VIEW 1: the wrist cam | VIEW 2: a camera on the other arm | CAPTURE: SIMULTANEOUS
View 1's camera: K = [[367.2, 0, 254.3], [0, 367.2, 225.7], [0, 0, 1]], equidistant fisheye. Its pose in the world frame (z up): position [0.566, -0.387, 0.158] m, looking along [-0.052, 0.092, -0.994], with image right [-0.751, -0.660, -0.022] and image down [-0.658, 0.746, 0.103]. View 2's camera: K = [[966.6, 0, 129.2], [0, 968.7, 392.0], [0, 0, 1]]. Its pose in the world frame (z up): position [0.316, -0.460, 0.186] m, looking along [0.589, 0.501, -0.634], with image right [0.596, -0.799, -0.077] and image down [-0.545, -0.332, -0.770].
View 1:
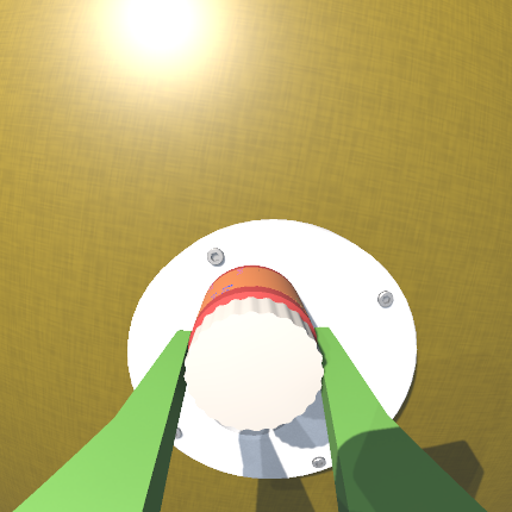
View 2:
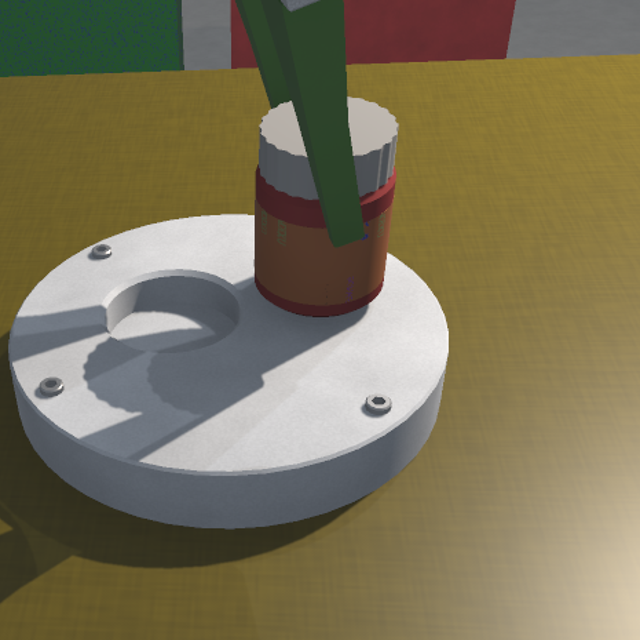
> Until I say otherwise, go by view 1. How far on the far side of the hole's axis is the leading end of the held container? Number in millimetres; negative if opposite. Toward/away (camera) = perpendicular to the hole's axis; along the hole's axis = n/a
-44.1
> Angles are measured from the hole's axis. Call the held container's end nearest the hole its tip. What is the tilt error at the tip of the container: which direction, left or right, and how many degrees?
Left, 2.4°
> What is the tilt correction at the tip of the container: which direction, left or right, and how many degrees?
Right, 2.4°
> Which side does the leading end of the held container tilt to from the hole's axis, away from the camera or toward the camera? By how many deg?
0.0 deg
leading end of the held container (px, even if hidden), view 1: (251, 311)
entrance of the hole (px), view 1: (251, 402)
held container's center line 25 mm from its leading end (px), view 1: (252, 337)
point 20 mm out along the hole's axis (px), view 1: (249, 429)
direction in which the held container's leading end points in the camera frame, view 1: [-0.02, -0.11, 0.99]
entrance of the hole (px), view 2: (171, 308)
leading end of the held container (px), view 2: (317, 282)
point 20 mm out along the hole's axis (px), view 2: (168, 251)
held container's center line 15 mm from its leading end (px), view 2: (320, 239)
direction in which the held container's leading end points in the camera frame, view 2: [0.08, 0.74, 0.67]
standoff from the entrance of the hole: 3.9 mm
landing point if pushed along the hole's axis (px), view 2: (317, 293)
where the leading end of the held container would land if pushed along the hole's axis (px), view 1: (252, 308)
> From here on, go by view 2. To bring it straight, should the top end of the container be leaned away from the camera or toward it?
Lean it 2.4 degrees away from the camera.
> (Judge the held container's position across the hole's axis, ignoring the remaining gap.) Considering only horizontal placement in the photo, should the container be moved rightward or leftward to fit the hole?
It should be moved leftward.
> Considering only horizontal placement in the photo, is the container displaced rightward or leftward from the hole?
It's displaced rightward.
